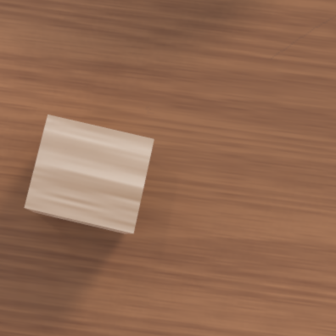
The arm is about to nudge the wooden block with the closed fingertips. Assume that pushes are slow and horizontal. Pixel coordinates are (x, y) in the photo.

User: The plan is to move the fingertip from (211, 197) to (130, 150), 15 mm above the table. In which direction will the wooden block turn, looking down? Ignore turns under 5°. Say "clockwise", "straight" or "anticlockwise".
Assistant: anticlockwise
